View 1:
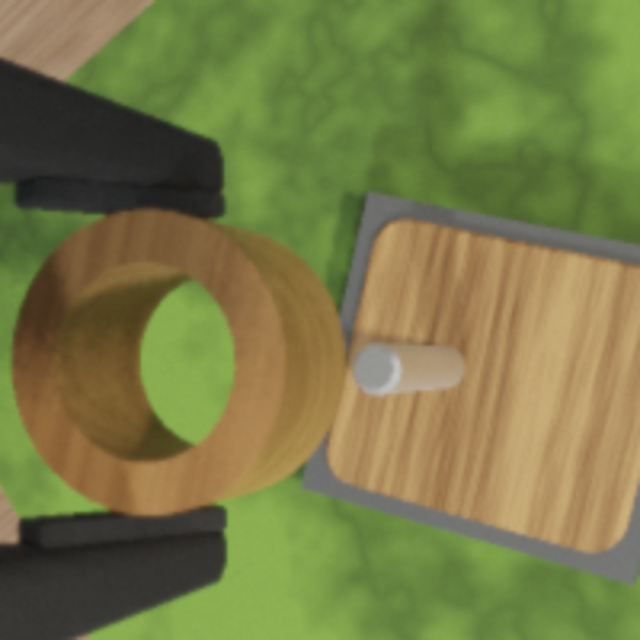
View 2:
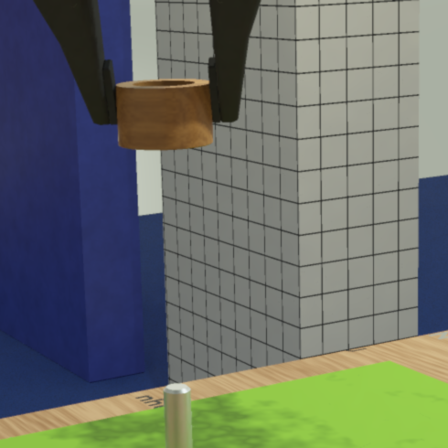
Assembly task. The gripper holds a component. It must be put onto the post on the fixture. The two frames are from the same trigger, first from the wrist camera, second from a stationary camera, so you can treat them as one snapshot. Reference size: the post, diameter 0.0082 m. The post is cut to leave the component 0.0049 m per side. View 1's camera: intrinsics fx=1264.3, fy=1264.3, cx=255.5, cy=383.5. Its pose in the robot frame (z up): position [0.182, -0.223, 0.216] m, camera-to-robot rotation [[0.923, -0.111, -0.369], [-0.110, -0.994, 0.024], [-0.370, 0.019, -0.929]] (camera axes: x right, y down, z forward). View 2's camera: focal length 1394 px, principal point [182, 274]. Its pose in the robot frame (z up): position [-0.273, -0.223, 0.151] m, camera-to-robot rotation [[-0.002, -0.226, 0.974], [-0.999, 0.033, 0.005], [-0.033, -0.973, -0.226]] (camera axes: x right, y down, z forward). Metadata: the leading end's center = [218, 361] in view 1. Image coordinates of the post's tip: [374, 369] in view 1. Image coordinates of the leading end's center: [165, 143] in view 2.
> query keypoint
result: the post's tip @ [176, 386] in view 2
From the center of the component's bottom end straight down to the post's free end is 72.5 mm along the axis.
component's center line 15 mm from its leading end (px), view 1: [154, 362]
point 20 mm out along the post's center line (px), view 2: [174, 322]
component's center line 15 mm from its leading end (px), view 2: [164, 92]
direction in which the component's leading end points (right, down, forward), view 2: [0.03, 0.97, 0.23]
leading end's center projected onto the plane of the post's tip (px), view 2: [174, 381]
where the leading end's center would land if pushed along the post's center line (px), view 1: [403, 360]
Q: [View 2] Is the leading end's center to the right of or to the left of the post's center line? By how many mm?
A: left, 0.7 mm
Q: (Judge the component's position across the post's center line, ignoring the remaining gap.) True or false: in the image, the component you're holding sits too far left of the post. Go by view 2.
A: True
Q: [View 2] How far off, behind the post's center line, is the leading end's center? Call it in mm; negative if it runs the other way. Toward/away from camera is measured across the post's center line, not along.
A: +4.8
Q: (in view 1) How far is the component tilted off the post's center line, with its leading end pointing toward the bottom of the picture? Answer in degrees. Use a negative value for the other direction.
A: -0.2
